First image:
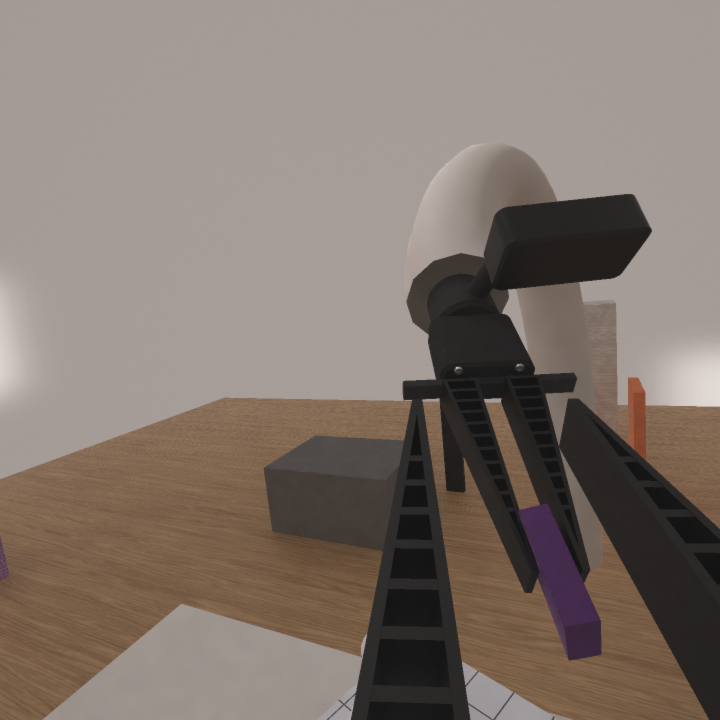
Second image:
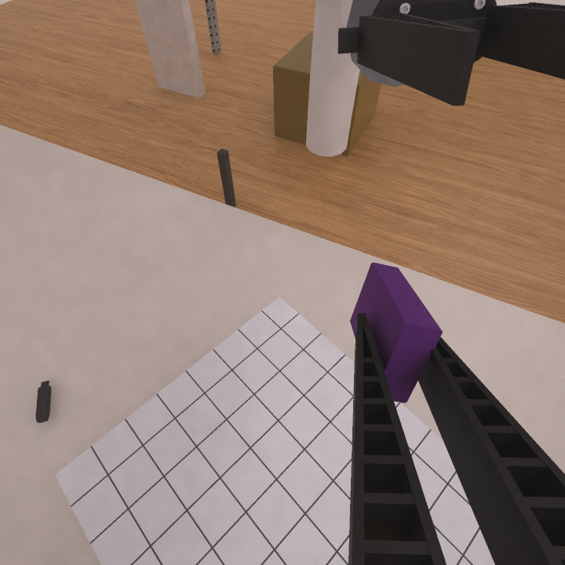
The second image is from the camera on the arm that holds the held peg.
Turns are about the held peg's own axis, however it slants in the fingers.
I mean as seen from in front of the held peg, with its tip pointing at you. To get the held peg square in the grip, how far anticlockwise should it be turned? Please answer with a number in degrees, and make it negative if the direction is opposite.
-14.8
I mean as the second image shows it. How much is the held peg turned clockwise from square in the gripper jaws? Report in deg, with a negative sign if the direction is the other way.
14.8
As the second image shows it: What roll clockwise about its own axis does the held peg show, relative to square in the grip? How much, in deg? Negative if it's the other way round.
14.8
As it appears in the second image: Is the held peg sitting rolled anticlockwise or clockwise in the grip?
clockwise
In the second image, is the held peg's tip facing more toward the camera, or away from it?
away
